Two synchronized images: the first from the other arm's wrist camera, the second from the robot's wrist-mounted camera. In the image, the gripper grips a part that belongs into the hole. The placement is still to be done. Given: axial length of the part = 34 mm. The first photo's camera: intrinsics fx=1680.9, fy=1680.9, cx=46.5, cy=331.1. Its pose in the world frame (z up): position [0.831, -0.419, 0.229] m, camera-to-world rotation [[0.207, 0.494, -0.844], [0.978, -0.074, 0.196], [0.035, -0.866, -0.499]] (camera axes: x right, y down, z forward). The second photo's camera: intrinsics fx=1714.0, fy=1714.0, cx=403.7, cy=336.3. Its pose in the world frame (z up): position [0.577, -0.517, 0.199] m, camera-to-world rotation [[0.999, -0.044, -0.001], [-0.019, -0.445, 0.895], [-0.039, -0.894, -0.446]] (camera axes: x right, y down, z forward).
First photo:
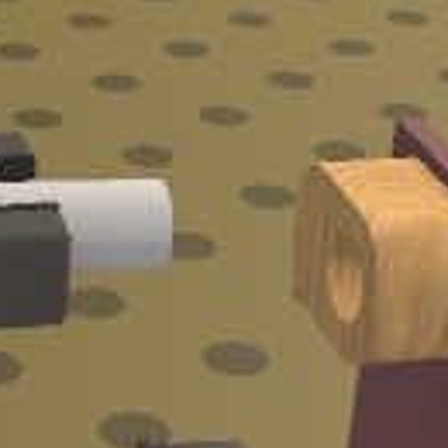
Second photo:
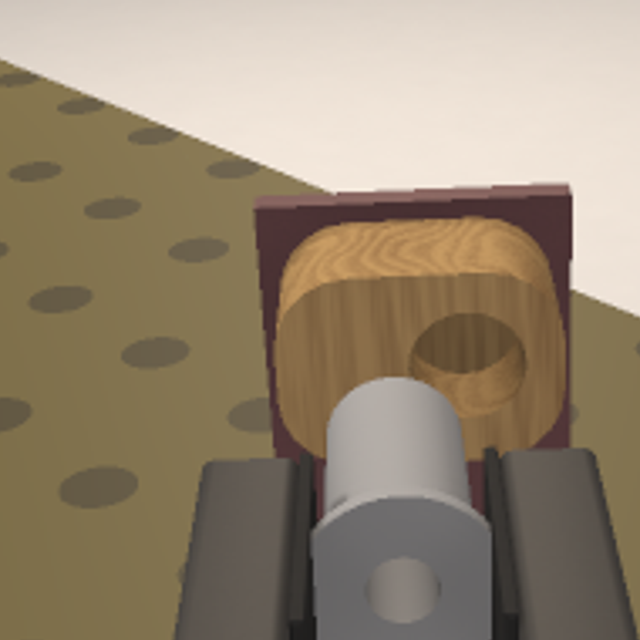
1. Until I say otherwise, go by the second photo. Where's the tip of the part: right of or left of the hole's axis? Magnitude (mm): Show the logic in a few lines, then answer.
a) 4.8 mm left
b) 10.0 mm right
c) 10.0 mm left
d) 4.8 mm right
Leading end at [394, 438], hole at [467, 366]
Gap along the axis ≈ 31.9 mm
Pushed straight in, it lands at [390, 321]
Its miss has a component of 73.3 px left
Scale that way ≈ 7.33 px/mm
Offset = 73.3 / 7.33 = 10.0 mm
Final answer: c
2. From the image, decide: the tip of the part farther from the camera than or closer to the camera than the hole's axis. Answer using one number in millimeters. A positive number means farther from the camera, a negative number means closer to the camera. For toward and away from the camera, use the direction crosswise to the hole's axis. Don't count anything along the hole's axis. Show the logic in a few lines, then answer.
The second photo: leading end at [394, 438], hole at [467, 366]
The first photo: leading end at [158, 224], hole at [344, 276]
Let g be the gap along the axis, d the offset away from the second photo's camera, and s the offset to the right in the second photo
s ≈ -10.0 mm
In the second photo it looks 7.6 mm out along the axis: 0.46 g + 0.89 d + 0.04 s = 7.6
In the first photo it looks 31.6 mm out along the axis: 0.93 g + 0.17 d - 0.32 s = 31.6
Solving: g = 31.9 mm, d = -7.5 mm
Final answer: -7.5
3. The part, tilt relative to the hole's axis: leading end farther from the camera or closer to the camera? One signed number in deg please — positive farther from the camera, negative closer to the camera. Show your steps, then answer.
If it were straight, the part would be seen about 30° from end-on
It's seen about 27° from end-on
Its tail end leans 30 - 27 = 3° closer to the camera, so its leading end points farther from the camera
Final answer: 3
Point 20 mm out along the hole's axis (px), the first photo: [236, 283]
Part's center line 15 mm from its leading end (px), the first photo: [76, 226]
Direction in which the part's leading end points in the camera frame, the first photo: [0.97, -0.04, 0.23]
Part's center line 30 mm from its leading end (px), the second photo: [402, 571]
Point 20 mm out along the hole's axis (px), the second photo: [475, 438]
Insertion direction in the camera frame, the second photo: [-0.02, -0.45, 0.90]
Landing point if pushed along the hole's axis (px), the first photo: [329, 213]
